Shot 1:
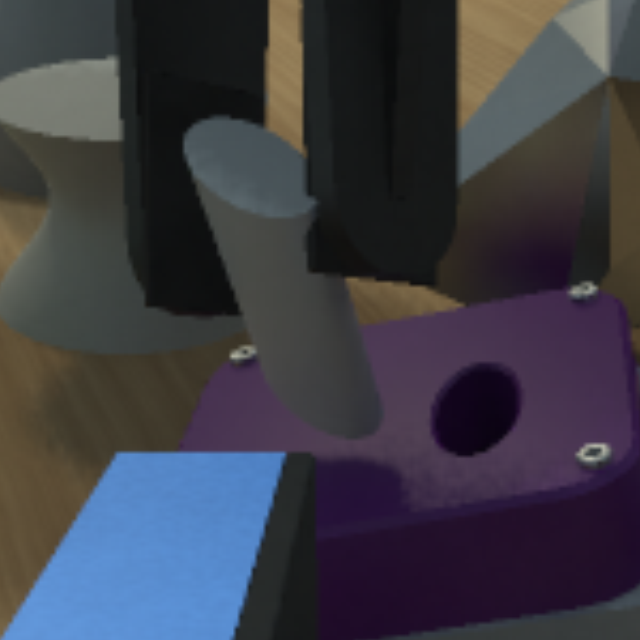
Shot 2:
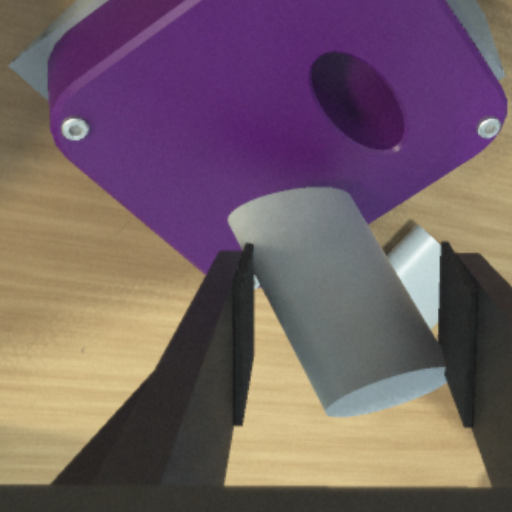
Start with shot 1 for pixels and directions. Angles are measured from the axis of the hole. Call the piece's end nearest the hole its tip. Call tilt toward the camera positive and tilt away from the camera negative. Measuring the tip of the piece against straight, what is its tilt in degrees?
-19°
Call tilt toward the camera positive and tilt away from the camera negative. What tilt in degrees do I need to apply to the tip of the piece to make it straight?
+19°
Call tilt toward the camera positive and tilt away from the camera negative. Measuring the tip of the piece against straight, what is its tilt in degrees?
-19°
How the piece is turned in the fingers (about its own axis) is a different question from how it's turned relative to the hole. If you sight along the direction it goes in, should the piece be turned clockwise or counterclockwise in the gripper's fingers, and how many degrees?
Counterclockwise, 25 degrees
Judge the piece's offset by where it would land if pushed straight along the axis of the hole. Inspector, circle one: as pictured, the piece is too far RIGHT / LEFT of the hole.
Left
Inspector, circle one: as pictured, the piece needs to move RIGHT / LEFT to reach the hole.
Right
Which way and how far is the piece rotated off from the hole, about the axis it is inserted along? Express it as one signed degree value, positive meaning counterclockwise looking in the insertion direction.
+36°
